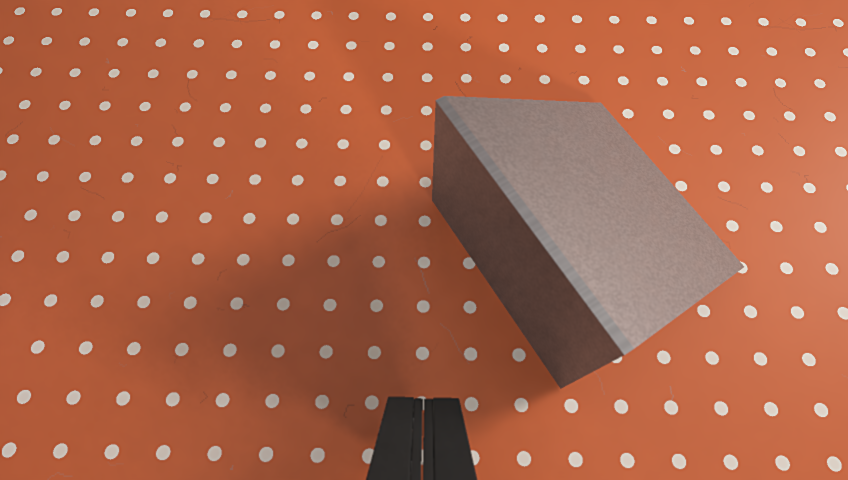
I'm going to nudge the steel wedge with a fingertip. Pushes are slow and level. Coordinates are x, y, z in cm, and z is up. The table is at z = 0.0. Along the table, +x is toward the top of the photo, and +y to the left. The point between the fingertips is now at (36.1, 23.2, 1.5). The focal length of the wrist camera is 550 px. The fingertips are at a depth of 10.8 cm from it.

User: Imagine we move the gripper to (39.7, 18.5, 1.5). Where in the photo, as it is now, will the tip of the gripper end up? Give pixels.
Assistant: (637, 278)

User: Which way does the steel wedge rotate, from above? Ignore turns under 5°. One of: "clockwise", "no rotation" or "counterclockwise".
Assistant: counterclockwise
